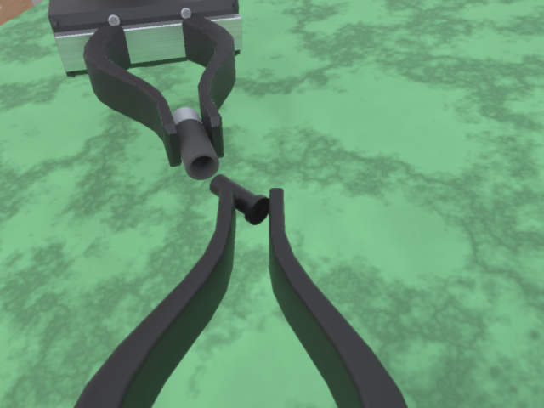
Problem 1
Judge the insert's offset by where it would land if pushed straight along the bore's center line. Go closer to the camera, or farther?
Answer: Closer.

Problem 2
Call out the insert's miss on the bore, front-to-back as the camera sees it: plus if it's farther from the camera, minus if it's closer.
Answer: +2.7 mm

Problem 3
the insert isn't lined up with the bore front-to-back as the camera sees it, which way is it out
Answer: back, away from the camera

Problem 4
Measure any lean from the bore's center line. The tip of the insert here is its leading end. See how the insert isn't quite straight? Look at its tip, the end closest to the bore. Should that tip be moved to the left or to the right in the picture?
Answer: Right

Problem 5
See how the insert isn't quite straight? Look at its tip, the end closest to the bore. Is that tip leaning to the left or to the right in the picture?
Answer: Left

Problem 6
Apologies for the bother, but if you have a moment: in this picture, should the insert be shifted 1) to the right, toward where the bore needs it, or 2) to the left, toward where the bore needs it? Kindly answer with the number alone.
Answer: 2

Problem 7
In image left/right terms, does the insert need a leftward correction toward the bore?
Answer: Yes

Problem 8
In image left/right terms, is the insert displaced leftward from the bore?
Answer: No
